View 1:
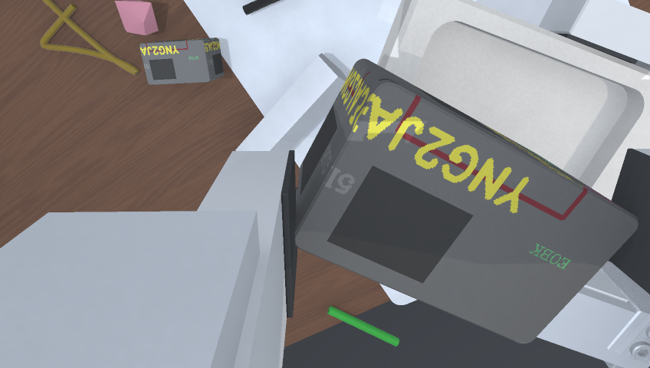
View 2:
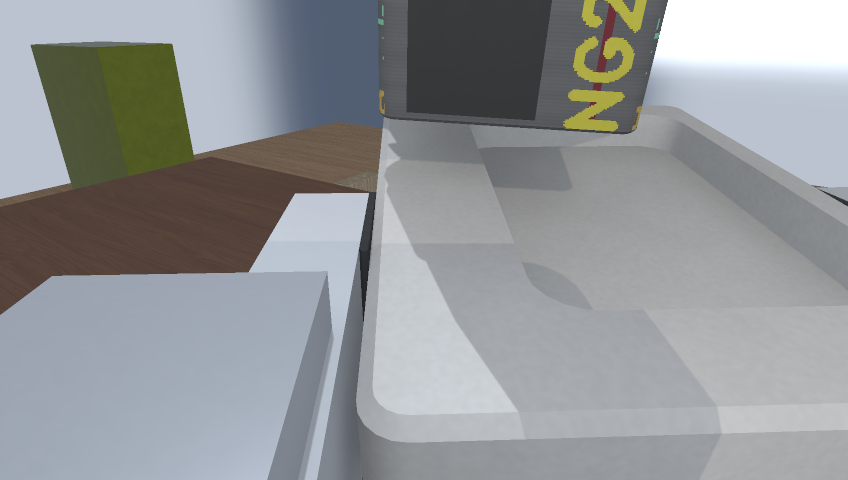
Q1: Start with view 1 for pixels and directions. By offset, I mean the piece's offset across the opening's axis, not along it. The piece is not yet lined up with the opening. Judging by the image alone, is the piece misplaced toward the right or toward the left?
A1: Toward the left
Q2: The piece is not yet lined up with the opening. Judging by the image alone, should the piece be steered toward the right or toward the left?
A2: Toward the right
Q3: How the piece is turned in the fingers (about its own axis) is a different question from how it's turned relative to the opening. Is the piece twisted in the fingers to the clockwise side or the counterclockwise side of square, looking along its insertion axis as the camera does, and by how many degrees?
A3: the clockwise side, 28 degrees
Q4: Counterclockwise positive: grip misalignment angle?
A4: -28°
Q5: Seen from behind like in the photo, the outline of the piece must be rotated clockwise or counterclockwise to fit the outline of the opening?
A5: counterclockwise
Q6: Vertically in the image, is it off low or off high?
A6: Low
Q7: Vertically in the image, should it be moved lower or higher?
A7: Higher
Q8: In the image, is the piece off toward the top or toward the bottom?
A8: Bottom
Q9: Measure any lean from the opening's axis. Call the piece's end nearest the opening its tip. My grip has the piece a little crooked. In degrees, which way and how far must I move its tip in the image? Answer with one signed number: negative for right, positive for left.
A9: -2°
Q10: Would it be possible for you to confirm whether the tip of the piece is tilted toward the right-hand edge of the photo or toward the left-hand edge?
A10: It is tilted toward the left-hand edge.
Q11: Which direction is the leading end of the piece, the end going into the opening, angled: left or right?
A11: left
